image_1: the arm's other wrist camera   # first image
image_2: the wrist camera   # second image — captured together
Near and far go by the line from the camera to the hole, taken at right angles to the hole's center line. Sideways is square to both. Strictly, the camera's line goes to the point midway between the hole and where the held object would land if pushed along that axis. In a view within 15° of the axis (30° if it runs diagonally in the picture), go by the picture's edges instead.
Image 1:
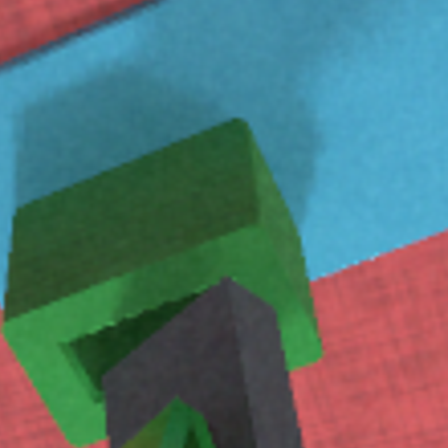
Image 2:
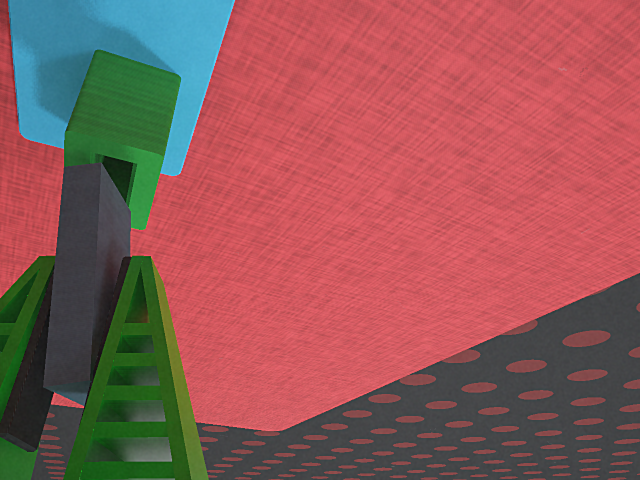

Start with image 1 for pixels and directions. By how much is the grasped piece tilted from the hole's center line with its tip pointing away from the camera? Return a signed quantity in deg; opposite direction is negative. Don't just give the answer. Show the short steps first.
Tip at (187, 342)
10 mm back along its center line: (197, 413)
If it were straight, that would be at (191, 401)
The difference has a component of 13.5 px away from the camera
At about 8.05 px/mm, that's 13.5 / 8.05 = 1.7 mm
Its rear end leans asin(1.7 / 10) = 10° that way, so its tip points towards the camera
Answer: -10
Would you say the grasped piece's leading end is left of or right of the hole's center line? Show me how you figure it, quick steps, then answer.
Tip at (187, 342), hole at (162, 341)
Gap along the axis ≈ 4.0 mm
Pushed straight in, it lands at (185, 321)
Its miss has a component of 24.4 px right
Scale that way ≈ 9.37 px/mm
Offset = 24.4 / 9.37 = 2.6 mm
Answer: Right
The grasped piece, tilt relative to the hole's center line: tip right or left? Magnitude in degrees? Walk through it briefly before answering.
Tip at (187, 342)
10 mm back along its center line: (197, 413)
If it were straight, that would be at (191, 401)
The difference has a component of 5.3 px right
At about 10.13 px/mm, that's 5.3 / 10.13 = 0.5 mm
Its rear end leans asin(0.5 / 10) = 3° that way, so its tip points left
Answer: Left, 3°
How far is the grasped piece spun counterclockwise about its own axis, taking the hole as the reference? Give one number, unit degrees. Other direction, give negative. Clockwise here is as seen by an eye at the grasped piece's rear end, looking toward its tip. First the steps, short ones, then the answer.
Across its tip, its midline runs from (126, 391) to (250, 291)
Matched to the hole, that would run from (106, 372) to (270, 312)
So it's rolled about 23° counterclockwise
Answer: 23
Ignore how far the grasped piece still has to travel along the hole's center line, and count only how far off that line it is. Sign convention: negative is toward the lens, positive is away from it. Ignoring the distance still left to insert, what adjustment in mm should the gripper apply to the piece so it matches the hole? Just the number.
2.5
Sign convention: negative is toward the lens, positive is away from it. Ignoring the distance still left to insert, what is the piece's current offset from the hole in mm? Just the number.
-2.5
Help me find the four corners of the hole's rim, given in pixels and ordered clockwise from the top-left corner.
(67, 346), (230, 283), (258, 337), (97, 397)
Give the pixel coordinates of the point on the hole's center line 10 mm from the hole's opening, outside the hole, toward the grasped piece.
(164, 398)
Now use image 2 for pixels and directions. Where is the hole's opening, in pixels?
(110, 186)
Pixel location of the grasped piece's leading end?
(100, 190)
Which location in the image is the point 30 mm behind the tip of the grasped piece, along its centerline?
(93, 326)
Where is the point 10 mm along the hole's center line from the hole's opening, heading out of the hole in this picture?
(99, 224)
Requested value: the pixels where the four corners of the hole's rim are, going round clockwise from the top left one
(94, 155), (132, 165), (123, 213), (89, 206)
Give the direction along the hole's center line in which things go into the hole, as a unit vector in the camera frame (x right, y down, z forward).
[0.00, -0.84, 0.54]
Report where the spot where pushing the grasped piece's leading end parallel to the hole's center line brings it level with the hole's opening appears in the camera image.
(104, 176)
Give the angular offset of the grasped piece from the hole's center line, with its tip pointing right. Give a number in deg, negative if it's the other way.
-10
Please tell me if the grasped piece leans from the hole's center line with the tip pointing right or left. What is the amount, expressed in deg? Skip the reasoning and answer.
Left, 10°
